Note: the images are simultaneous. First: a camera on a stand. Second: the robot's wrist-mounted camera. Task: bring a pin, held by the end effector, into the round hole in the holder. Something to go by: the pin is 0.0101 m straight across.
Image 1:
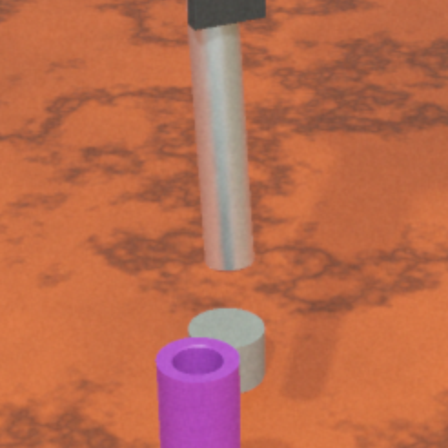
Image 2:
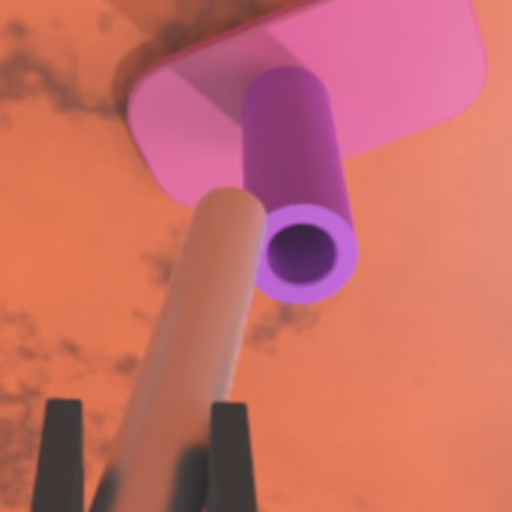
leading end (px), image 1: [229, 264]
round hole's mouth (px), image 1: [197, 359]
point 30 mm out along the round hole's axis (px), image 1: [194, 230]
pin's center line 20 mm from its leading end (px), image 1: [223, 173]
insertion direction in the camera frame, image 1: [0.00, 0.80, 0.60]
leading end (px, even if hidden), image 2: [230, 218]
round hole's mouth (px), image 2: [300, 255]
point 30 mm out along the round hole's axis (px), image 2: [312, 367]
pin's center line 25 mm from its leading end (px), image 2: [203, 313]
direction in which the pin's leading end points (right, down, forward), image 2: [0.17, -0.56, 0.81]
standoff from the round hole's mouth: 1.34 cm
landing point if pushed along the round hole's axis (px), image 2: [231, 176]
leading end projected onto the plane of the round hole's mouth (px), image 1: [230, 319]
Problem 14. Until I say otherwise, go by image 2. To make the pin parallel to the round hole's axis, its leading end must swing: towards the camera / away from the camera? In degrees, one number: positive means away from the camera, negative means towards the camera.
-1
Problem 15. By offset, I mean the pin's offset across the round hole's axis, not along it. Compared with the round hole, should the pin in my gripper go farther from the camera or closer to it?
It should go farther from the camera.
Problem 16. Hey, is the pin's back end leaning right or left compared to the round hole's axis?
left
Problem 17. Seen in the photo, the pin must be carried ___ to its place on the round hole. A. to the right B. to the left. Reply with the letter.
A
